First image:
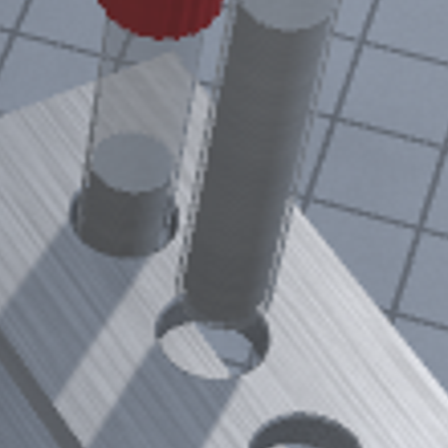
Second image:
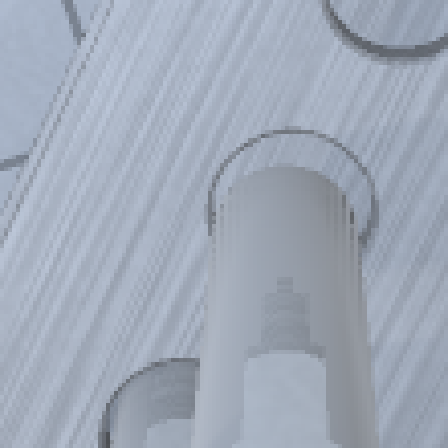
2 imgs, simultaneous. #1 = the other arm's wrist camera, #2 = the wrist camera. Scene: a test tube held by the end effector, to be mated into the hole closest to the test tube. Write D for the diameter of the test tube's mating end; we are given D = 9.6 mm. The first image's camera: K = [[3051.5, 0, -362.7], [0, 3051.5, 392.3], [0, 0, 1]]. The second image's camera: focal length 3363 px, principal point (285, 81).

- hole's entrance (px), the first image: (212, 333)
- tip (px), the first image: (222, 296)
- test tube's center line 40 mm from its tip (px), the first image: (282, 15)
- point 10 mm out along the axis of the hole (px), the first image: (225, 271)
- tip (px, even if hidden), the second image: (285, 233)
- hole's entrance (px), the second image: (292, 213)
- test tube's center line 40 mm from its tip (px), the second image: (285, 412)
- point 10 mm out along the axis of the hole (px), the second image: (293, 250)
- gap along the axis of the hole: 5.5 mm
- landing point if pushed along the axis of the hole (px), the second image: (285, 214)
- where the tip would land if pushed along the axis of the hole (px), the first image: (215, 330)
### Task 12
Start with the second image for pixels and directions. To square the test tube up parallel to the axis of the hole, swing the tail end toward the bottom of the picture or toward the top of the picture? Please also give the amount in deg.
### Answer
0 degrees
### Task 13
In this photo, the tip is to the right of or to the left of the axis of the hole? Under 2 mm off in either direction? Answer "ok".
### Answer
ok
